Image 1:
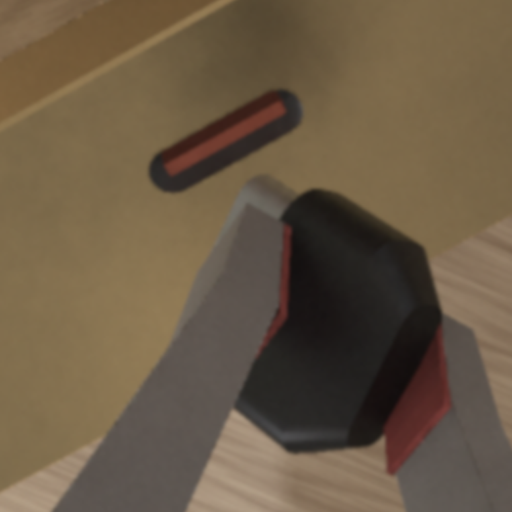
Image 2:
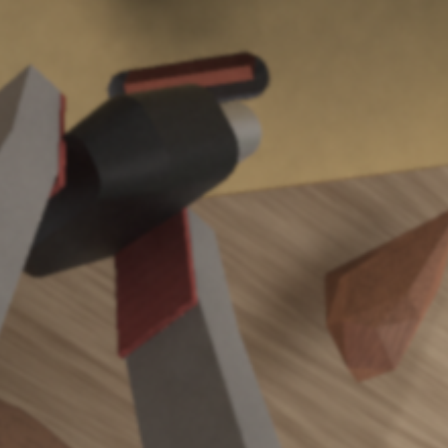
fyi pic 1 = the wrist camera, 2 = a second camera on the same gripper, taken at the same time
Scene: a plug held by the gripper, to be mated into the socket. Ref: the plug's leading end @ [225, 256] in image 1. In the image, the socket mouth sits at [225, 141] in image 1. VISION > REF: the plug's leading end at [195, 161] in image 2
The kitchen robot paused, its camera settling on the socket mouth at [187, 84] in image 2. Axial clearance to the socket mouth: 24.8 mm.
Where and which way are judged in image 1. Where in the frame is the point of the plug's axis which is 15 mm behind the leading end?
[312, 318]
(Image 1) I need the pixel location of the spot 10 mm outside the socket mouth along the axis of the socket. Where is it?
[235, 178]
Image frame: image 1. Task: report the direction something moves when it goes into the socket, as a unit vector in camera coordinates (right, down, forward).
[-0.19, -0.46, 0.87]
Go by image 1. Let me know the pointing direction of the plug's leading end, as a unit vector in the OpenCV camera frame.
[-0.70, -0.42, 0.58]
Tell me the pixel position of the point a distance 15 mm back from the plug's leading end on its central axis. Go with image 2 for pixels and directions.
[116, 179]
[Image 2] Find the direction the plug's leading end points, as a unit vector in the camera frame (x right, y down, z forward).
[0.65, -0.05, 0.76]
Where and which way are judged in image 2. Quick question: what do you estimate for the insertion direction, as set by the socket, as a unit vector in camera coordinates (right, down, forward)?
[0.17, -0.36, 0.92]
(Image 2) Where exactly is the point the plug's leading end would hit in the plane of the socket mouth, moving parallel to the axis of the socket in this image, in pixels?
[213, 78]
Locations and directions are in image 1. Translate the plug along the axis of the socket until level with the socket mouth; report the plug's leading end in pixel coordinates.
[202, 156]
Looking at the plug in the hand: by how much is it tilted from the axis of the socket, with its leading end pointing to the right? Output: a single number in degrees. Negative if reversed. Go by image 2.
33
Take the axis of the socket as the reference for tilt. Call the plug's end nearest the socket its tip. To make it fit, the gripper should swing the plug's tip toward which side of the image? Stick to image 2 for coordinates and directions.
Left
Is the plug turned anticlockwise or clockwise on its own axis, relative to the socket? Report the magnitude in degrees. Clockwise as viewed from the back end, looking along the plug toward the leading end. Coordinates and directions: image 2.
anticlockwise, 29°
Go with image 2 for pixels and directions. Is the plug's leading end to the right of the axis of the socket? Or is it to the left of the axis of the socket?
right
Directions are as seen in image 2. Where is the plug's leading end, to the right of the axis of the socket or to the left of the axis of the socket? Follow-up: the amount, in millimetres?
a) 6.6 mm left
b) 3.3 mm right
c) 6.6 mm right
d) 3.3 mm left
b
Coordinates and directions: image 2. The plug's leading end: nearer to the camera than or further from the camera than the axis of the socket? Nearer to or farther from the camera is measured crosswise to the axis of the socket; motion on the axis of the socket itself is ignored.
nearer
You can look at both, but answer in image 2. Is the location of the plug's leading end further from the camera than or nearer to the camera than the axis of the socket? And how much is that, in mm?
nearer, 1.8 mm
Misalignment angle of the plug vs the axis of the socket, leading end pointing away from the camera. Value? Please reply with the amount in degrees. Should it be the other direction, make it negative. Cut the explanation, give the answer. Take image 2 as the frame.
9
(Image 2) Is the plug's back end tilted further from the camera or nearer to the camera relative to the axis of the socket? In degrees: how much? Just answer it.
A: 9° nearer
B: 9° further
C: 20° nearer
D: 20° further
A
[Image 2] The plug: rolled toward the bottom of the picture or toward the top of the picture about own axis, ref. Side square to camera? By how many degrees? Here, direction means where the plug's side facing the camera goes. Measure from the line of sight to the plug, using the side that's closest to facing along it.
up, 18°
